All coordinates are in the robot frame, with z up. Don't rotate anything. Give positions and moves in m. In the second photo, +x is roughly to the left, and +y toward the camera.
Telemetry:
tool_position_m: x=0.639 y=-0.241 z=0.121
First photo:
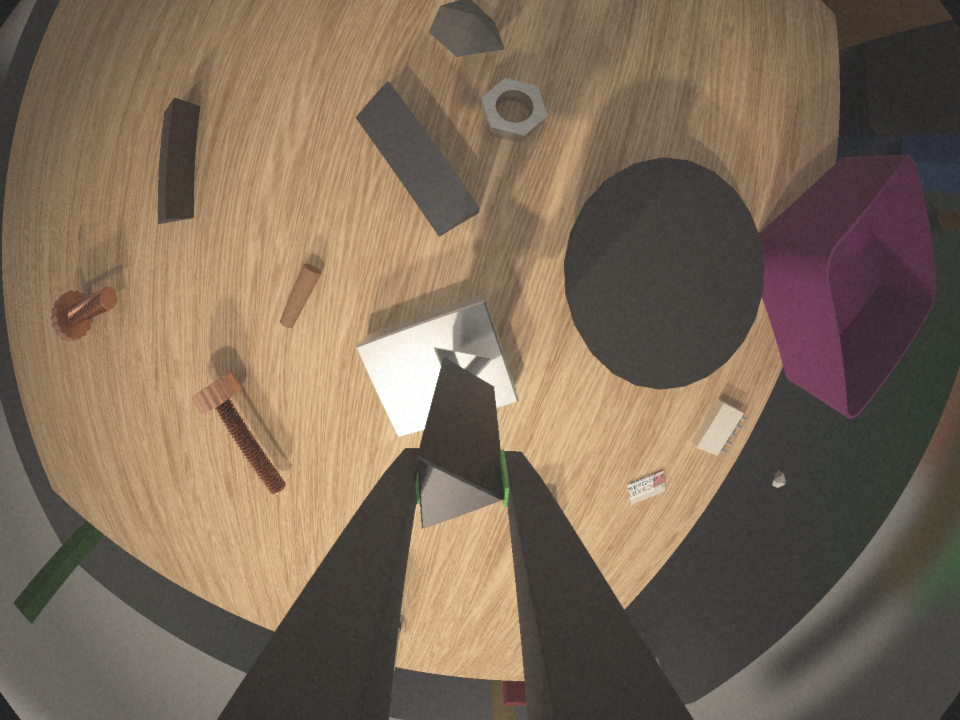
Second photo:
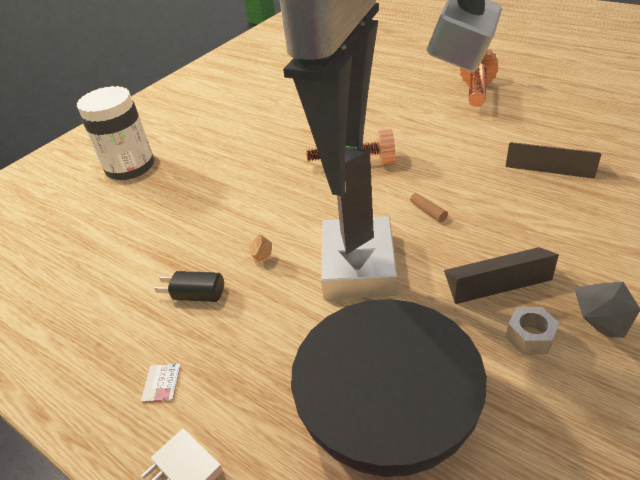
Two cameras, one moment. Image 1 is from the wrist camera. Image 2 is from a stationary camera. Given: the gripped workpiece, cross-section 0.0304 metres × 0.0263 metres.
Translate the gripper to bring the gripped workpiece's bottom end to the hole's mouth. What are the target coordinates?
x=0.637 y=-0.241 z=0.103
